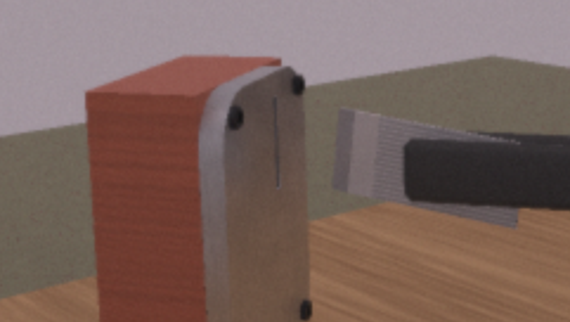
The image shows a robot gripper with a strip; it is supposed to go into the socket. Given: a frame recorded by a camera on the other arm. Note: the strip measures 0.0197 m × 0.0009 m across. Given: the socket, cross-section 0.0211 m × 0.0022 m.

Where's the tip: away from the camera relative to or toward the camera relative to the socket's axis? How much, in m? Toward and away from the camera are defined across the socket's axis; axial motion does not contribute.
0.005 m away

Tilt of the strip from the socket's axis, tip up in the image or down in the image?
Up

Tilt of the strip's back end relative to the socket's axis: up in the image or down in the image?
Down
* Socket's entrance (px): [277, 142]
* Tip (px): [336, 148]
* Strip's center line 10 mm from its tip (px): [376, 156]
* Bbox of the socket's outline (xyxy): [273, 96, 280, 188]
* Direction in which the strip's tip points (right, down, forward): [-0.93, -0.17, 0.31]
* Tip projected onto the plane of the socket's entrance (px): [284, 146]
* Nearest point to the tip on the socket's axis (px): [329, 145]
